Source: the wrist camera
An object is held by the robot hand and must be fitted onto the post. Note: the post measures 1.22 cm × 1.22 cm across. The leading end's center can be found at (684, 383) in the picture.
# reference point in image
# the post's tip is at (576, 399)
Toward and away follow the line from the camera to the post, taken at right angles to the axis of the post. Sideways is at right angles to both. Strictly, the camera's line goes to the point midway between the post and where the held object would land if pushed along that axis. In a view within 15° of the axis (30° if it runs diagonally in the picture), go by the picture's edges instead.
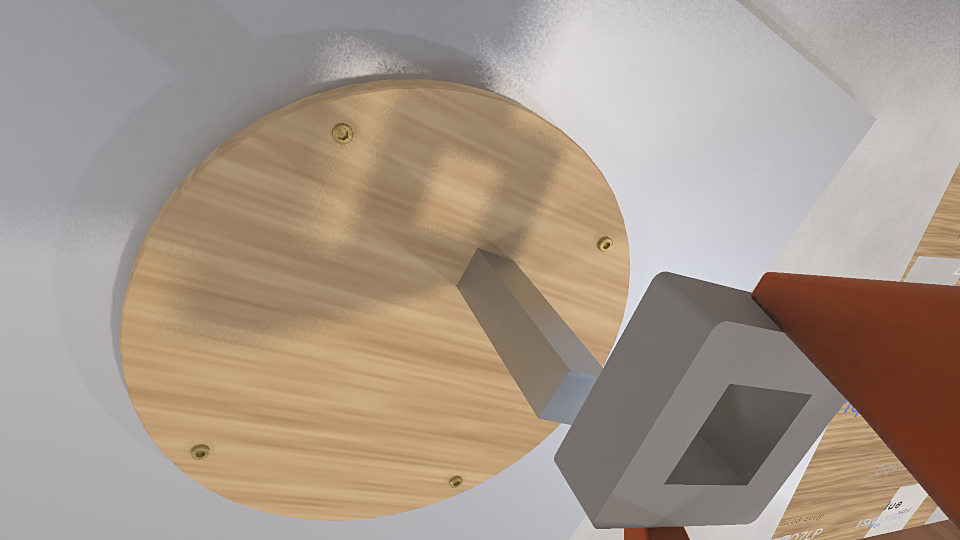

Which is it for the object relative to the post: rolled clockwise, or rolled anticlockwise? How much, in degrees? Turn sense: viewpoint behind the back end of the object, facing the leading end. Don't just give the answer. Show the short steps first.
Across its leading end, its midline runs from (633, 465) to (742, 289)
Matched to the post, that would run from (624, 464) to (750, 292)
So it's rolled about 7° anticlockwise
Final answer: anticlockwise, 7°
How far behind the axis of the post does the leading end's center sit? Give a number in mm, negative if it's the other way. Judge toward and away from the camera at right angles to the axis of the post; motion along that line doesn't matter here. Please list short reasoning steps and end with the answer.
Leading end at (684, 383), post at (576, 399)
Gap along the axis ≈ 12.4 mm
Pushed straight on, it lands at (645, 343)
Its miss has a component of 1.0 px toward the viewer
Scale that way ≈ 3.28 px/mm
Offset = 1.0 / 3.28 = 0.3 mm
Final answer: -0.3
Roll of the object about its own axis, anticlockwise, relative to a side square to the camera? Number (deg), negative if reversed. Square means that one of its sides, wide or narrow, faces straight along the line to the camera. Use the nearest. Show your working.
Across its leading end, its midline runs from (633, 465) to (742, 289)
Square to the camera, that would run from (603, 456) to (768, 307)
So it's rolled about 26° anticlockwise
Final answer: 26
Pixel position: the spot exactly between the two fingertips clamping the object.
(704, 397)
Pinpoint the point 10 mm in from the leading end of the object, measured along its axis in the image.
(721, 421)
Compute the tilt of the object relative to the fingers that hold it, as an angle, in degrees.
21°
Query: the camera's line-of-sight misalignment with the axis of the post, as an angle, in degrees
51°
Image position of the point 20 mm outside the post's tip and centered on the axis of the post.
(632, 476)
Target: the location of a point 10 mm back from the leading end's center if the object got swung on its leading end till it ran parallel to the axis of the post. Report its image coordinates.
(721, 421)
